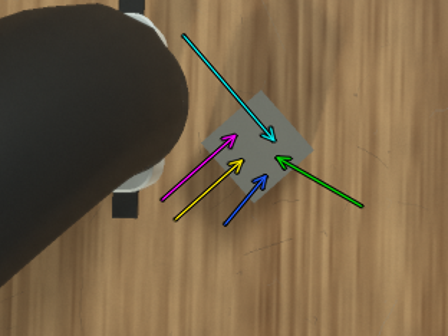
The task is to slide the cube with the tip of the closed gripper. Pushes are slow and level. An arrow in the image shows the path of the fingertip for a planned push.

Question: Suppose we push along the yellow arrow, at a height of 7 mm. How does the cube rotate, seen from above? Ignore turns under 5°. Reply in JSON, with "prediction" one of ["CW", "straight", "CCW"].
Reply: {"prediction": "straight"}
